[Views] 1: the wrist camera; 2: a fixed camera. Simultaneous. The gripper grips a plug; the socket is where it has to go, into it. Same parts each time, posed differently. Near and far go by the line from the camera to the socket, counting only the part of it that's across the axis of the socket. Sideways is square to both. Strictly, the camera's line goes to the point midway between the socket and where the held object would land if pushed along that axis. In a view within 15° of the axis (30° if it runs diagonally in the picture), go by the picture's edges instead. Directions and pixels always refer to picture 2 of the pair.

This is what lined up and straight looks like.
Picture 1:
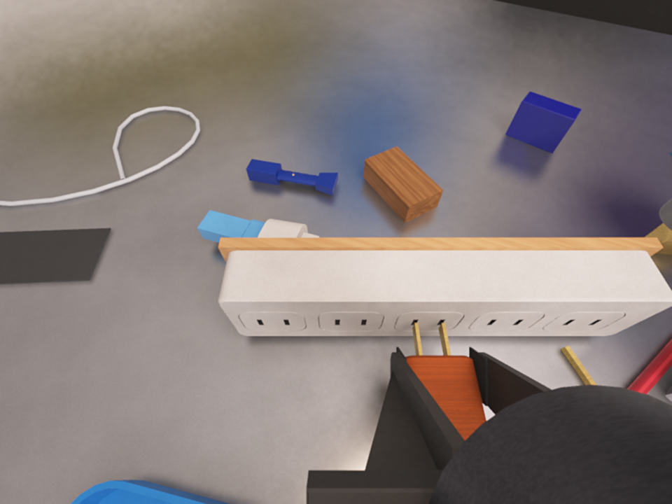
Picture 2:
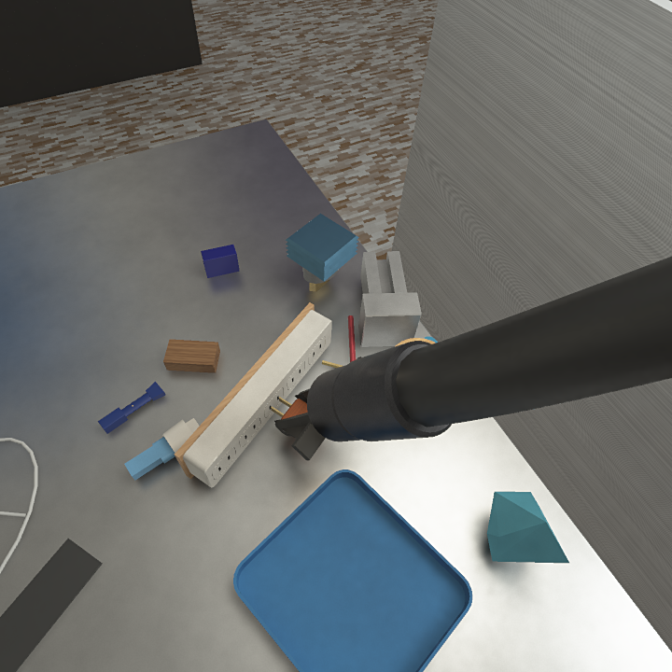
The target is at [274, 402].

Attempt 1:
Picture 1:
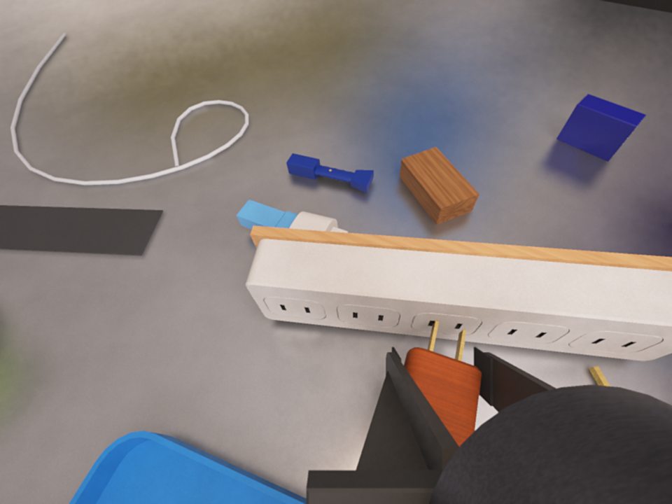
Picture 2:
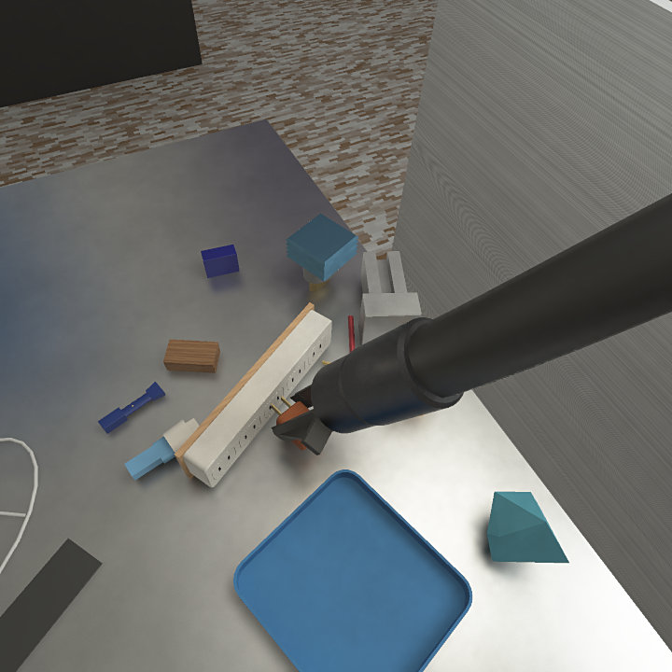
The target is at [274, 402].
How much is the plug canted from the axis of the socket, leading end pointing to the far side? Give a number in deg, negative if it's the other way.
+4
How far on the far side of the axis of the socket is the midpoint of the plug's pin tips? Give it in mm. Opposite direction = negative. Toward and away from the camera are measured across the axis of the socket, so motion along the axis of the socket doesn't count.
-1.4
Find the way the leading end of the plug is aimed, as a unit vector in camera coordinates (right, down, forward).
[-0.71, -0.61, 0.37]
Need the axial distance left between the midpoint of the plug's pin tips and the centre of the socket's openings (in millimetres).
1.6

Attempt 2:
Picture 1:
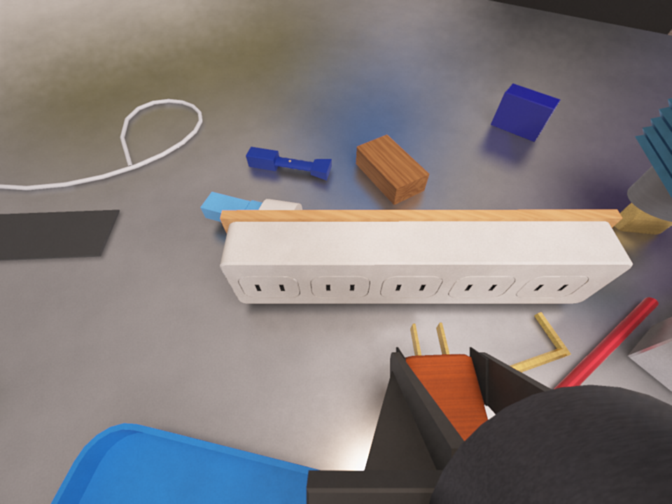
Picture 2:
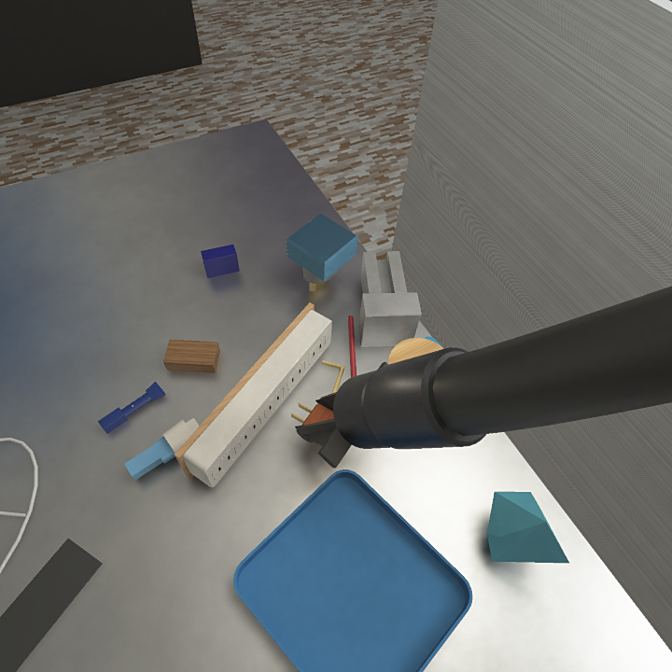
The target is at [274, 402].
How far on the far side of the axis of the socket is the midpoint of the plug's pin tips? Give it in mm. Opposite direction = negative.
-2.7
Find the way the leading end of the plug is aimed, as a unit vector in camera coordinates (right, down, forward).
[-0.86, -0.43, 0.28]
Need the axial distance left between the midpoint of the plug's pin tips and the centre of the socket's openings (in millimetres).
22.4

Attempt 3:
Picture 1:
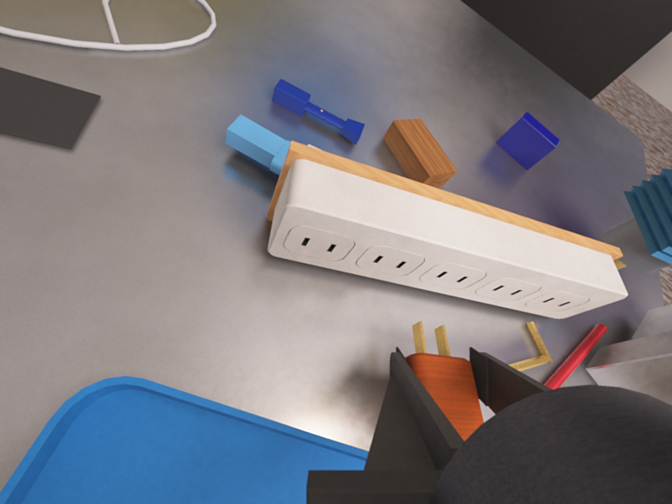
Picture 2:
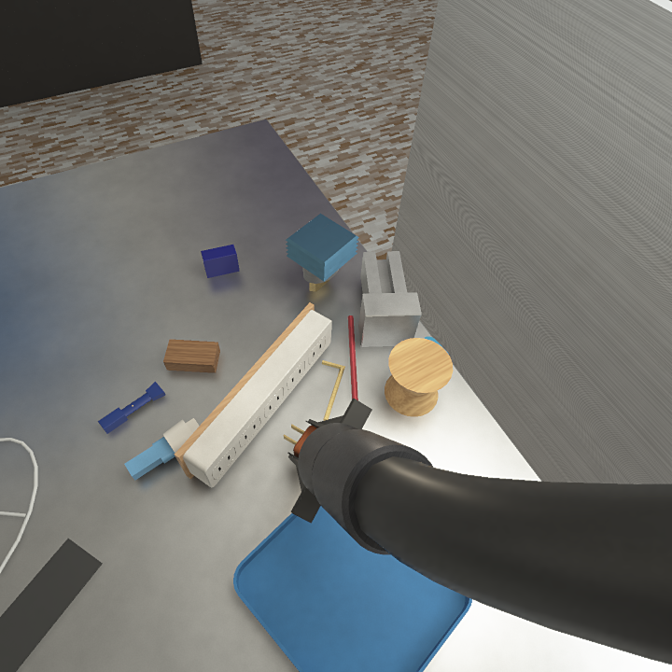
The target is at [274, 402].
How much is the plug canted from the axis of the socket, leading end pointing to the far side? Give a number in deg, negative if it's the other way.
+3
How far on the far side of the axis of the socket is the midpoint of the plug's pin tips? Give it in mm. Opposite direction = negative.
-2.3
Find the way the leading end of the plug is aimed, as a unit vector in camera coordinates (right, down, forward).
[-0.85, -0.42, 0.32]
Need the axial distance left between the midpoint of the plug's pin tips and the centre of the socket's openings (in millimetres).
27.6

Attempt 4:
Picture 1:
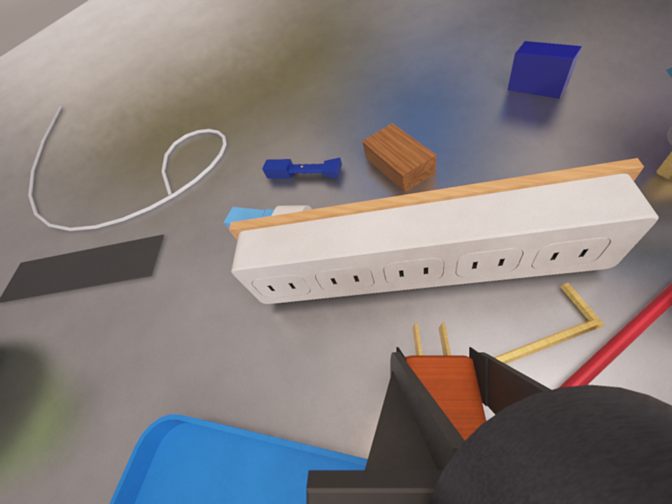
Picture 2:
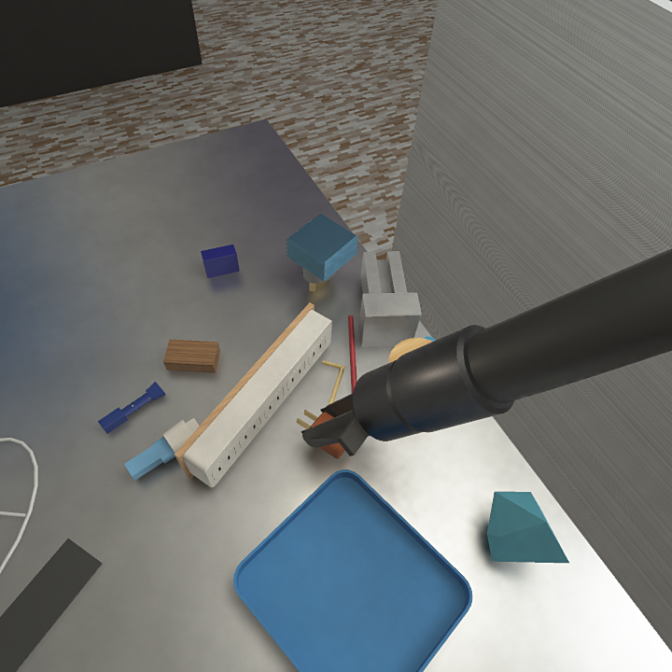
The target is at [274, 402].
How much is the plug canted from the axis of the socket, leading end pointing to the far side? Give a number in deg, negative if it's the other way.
0
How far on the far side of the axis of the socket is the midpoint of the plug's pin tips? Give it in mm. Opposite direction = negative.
+1.2
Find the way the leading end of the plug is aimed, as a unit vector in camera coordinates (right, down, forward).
[-0.84, -0.47, 0.28]
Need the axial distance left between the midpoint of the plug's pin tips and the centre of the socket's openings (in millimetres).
29.5

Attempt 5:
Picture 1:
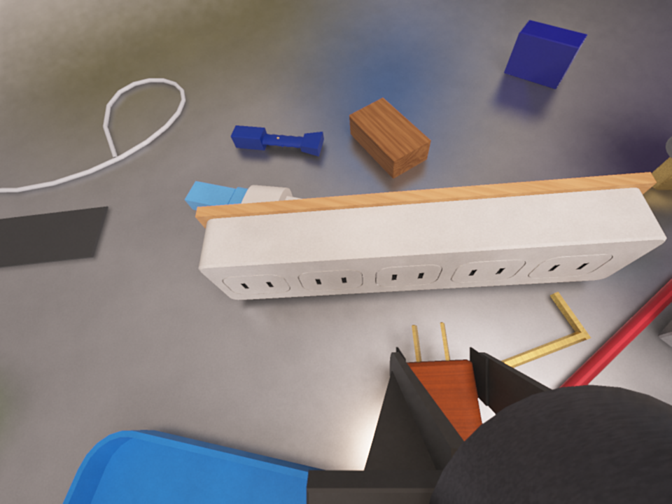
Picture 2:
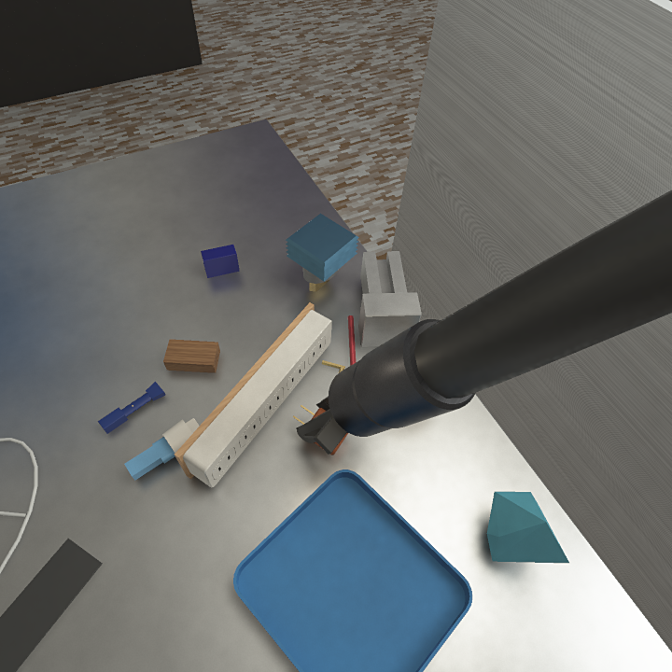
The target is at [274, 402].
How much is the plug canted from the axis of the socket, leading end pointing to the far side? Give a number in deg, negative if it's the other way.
-10
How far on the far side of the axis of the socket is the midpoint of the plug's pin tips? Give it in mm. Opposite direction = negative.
+6.5
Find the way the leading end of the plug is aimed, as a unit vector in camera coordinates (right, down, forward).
[-0.83, -0.55, 0.12]
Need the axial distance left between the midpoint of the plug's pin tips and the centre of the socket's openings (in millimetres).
22.3
